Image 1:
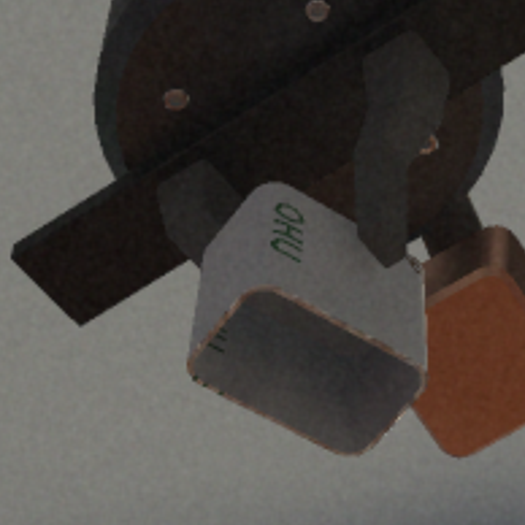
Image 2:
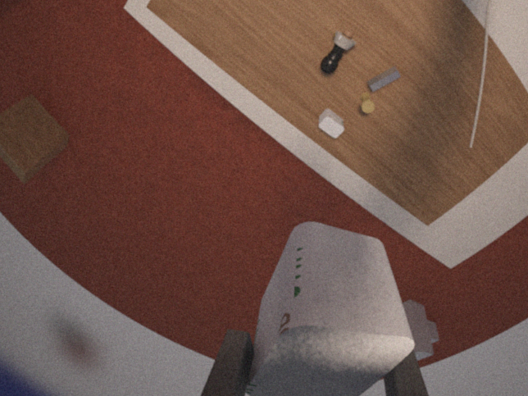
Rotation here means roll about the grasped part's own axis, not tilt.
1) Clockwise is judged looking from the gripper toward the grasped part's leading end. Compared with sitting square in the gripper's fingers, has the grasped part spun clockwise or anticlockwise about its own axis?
Clockwise

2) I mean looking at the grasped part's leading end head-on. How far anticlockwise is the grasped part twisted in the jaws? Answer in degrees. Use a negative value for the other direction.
20

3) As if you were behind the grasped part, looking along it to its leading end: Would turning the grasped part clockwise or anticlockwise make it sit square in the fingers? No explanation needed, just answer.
Anticlockwise

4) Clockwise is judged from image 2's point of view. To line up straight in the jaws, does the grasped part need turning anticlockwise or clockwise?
Anticlockwise

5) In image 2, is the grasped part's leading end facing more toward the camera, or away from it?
Away
